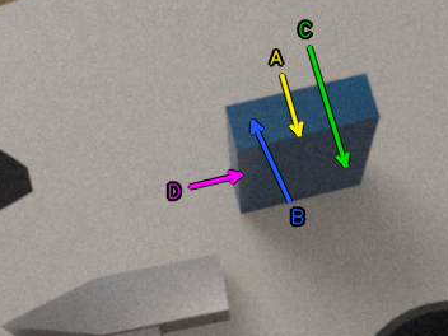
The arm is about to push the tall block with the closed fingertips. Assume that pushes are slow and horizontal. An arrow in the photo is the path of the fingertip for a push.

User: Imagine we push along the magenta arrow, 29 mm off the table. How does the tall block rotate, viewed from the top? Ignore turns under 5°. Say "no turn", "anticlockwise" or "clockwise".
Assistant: no turn
